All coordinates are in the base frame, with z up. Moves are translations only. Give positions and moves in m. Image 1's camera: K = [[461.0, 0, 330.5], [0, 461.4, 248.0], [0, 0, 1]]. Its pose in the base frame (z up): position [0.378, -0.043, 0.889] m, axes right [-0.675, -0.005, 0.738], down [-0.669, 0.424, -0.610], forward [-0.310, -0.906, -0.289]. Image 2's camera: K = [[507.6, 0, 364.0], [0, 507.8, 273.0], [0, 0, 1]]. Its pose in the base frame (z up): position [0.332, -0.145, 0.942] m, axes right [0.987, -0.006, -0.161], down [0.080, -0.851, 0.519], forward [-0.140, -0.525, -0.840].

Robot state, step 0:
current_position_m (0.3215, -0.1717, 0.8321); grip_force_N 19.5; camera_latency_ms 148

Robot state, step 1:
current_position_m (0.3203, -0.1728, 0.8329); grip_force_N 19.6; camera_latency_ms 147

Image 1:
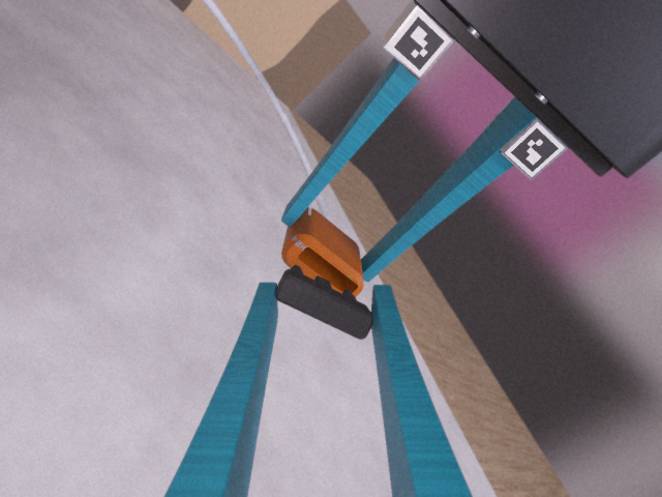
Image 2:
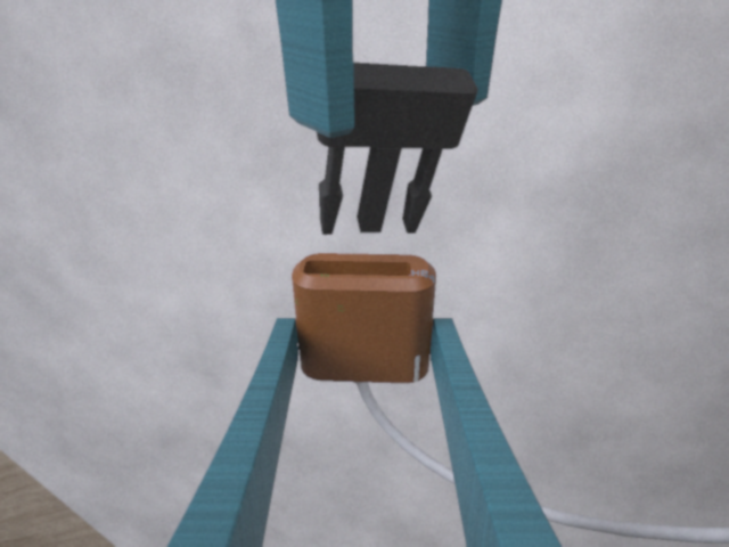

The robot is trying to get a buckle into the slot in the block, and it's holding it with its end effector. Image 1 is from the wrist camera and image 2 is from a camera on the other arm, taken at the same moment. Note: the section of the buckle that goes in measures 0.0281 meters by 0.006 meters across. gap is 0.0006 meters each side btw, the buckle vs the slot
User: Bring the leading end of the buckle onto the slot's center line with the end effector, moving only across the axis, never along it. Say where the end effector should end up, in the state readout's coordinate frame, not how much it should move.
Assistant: (0.3175, -0.1728, 0.8350)

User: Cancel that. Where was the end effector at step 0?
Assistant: (0.3215, -0.1717, 0.8321)

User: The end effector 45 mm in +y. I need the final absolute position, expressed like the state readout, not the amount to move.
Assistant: (0.3203, -0.1278, 0.8329)
